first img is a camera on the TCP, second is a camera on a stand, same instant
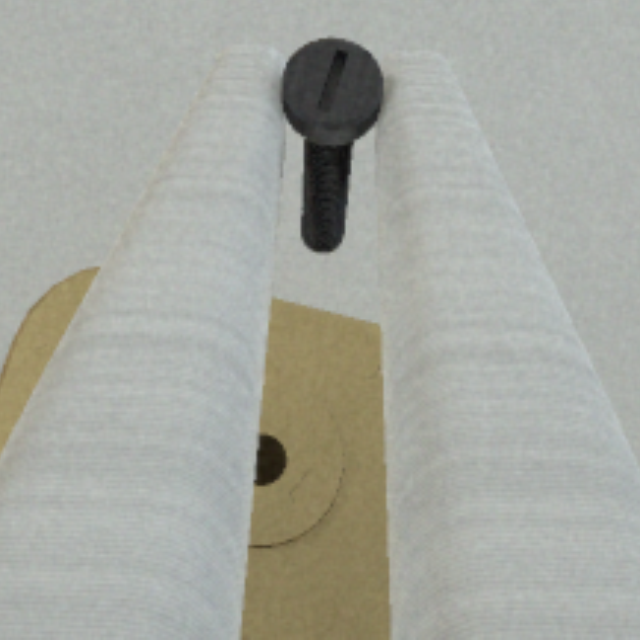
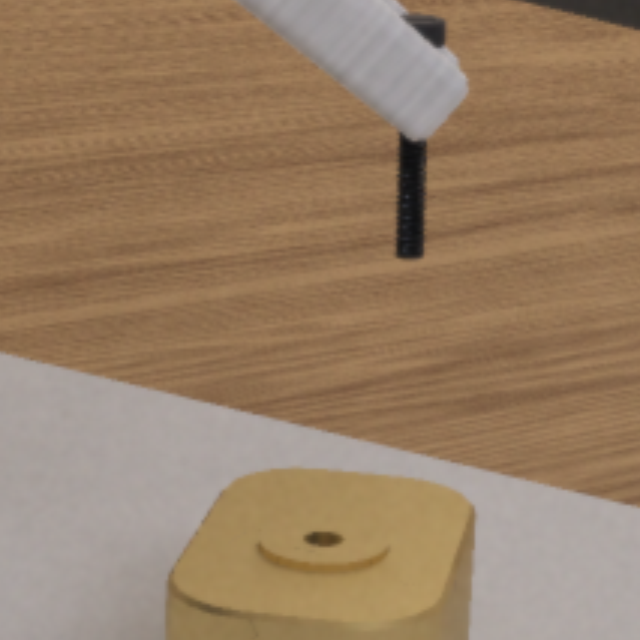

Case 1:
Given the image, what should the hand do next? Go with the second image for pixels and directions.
Move the grasped object 10 mm to the left and 5 mm away from the viewer. Then slide it straight in.
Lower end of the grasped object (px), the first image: x=322, y=233
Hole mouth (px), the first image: x=261, y=459
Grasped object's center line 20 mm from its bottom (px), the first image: x=328, y=143
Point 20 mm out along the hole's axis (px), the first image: x=257, y=405
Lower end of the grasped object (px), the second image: x=409, y=256
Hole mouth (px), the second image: x=323, y=538
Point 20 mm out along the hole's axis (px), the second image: x=329, y=399
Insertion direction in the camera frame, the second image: [-0.05, 0.97, 0.26]
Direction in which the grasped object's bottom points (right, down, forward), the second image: [-0.02, 0.96, 0.27]
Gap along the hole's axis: 42 mm
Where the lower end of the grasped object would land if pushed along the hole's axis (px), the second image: x=394, y=556
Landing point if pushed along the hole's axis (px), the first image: x=319, y=377
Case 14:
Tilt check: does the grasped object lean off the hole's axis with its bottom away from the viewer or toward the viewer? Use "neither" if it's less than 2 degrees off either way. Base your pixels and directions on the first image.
neither
